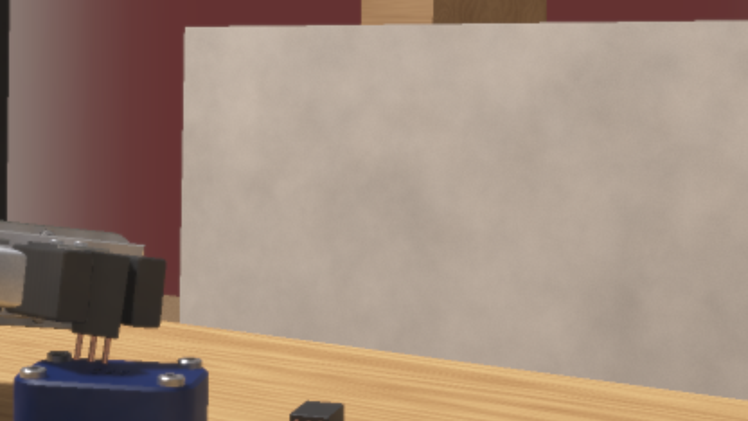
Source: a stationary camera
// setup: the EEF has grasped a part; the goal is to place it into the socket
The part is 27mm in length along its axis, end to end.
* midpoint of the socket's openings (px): (109, 371)
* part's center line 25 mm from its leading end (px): (105, 262)
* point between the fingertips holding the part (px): (113, 289)
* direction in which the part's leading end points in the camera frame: [-0.14, 0.98, -0.11]
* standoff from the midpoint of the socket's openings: 1 mm
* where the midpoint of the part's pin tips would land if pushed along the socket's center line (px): (90, 365)

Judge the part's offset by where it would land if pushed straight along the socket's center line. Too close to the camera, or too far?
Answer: Too far.

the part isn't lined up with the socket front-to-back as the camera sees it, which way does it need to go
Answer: forward, toward the camera

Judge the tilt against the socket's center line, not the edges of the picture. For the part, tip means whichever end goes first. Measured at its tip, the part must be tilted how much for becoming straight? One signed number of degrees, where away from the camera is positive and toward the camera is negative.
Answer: +8.7°

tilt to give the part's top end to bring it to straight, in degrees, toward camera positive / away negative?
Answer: +8.7°

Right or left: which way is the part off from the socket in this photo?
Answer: It's off to the left.

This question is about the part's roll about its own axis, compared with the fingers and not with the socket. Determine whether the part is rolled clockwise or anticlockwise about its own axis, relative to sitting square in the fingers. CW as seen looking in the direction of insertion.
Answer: clockwise

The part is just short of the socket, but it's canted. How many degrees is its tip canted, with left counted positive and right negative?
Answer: +7.4°

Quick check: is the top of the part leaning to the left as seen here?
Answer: No.

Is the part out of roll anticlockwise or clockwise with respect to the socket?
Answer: anticlockwise
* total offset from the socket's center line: 10 mm
